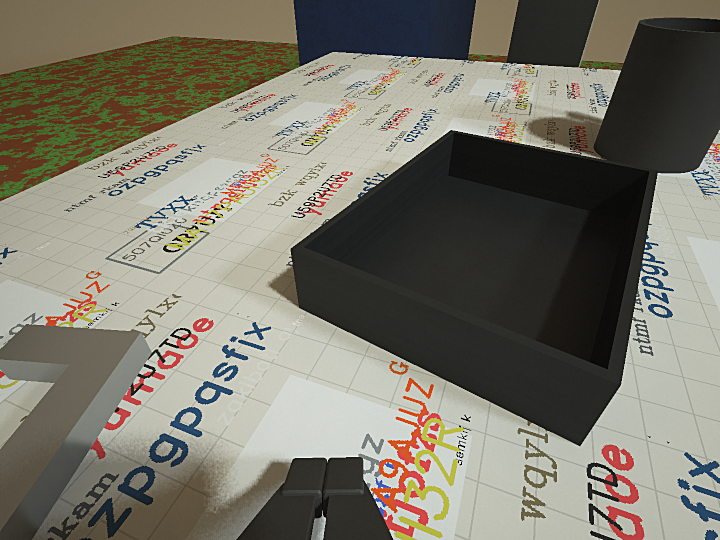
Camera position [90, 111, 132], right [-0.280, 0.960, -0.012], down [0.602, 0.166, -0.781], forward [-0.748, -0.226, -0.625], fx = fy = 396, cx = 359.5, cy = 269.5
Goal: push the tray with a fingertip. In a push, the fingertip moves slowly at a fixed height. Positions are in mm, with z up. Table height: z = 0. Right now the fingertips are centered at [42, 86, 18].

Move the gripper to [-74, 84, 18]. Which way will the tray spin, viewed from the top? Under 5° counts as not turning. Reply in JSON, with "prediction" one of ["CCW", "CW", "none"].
{"prediction": "CW"}

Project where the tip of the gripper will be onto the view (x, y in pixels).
[402, 242]

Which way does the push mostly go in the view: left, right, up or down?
up

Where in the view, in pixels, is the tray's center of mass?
[490, 243]

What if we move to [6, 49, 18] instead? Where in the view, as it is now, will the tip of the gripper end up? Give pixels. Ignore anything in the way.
[265, 346]

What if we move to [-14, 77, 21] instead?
[354, 318]
